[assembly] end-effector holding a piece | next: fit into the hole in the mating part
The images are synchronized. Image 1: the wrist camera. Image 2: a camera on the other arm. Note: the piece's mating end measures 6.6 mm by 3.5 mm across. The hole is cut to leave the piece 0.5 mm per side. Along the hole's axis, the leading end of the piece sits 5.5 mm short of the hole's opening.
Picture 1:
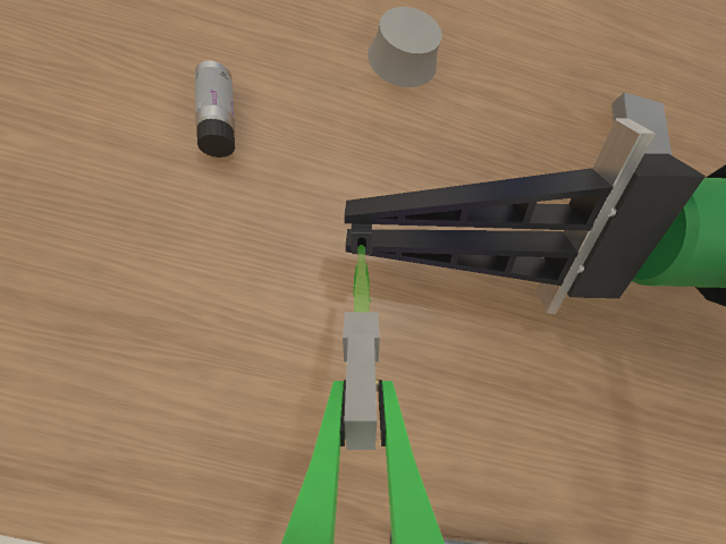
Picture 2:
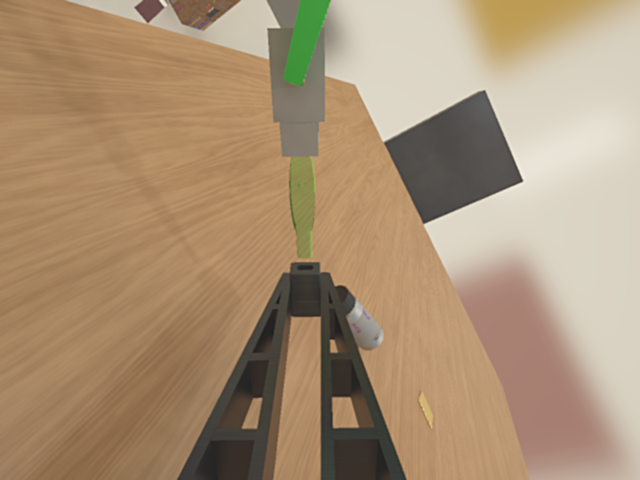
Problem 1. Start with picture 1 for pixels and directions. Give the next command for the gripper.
It's lined up and straight, so guide it straight in.

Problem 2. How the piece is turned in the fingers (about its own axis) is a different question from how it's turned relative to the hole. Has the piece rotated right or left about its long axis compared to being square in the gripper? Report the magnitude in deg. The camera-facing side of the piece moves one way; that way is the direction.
0°
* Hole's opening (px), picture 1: (361, 243)
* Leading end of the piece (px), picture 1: (361, 250)
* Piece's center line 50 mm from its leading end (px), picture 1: (361, 333)
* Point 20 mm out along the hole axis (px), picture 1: (361, 270)
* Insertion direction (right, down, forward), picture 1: [0.00, -0.65, 0.76]
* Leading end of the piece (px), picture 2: (304, 256)
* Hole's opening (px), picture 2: (305, 267)
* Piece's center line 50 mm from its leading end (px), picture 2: (300, 140)
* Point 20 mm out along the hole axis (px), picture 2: (303, 226)
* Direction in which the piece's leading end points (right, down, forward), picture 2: [0.01, 0.89, 0.45]
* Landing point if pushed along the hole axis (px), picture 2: (305, 267)
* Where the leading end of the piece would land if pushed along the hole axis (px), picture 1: (361, 243)
